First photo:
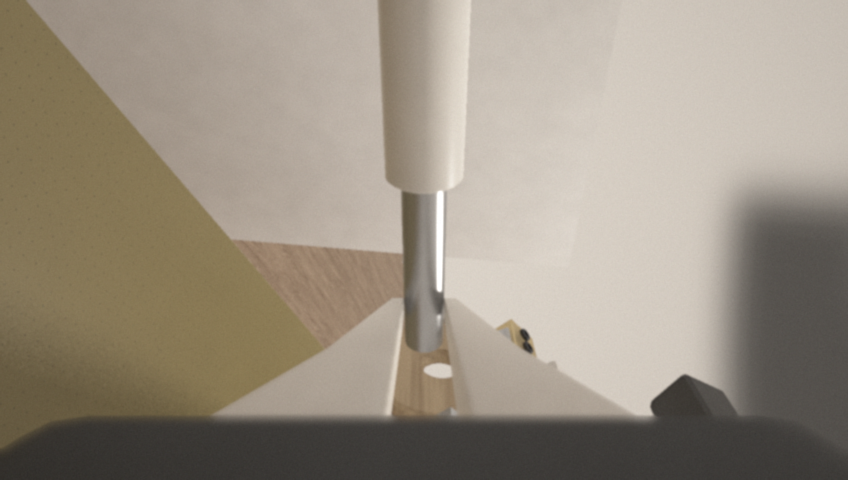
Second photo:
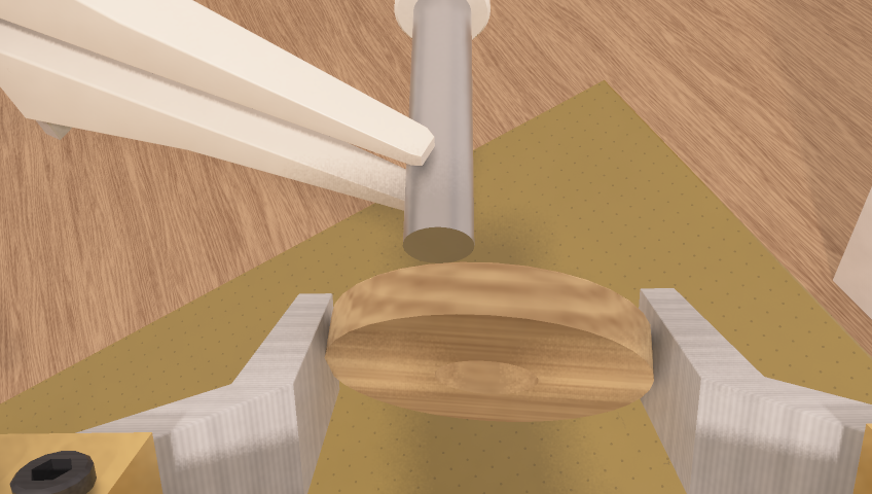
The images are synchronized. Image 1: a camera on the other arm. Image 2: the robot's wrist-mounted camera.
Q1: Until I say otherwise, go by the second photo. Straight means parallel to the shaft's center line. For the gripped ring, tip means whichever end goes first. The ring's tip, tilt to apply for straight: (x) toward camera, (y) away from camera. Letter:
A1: y

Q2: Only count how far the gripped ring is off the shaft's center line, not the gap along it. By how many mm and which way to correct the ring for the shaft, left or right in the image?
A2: 7.8 mm left

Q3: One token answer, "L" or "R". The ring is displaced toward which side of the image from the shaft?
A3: R

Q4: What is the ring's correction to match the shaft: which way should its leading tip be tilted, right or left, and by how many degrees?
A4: Left, 4 degrees

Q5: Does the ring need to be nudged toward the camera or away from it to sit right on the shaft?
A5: Away from it
